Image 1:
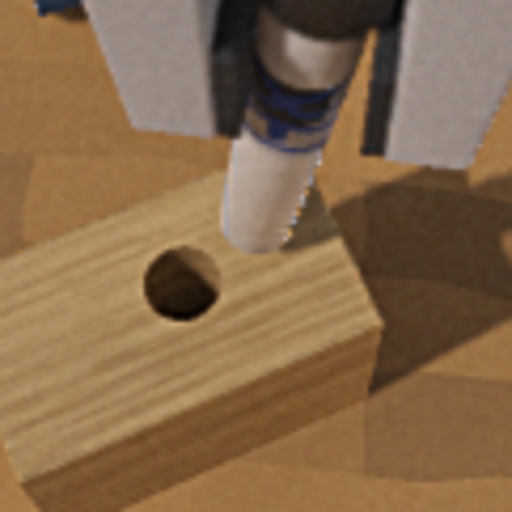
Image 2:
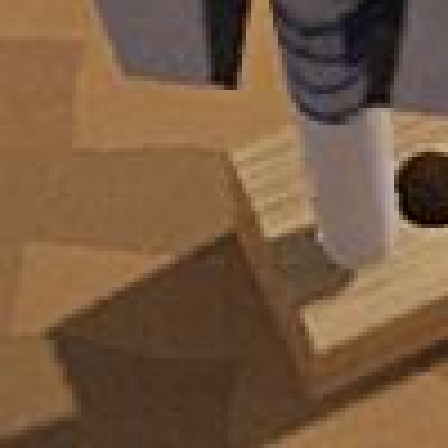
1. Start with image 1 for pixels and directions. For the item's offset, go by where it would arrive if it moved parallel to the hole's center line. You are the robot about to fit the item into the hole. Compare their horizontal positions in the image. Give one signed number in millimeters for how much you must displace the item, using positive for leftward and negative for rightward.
+10.9 mm
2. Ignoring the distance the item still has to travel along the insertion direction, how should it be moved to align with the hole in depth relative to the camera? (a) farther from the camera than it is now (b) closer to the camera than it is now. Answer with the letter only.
b
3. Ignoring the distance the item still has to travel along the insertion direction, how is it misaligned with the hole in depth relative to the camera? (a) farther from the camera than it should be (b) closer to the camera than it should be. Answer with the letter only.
a
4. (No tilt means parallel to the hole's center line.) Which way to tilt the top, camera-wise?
Away from the camera.
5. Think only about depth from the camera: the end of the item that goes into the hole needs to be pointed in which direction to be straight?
Toward the camera
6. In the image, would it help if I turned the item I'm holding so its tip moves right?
Yes
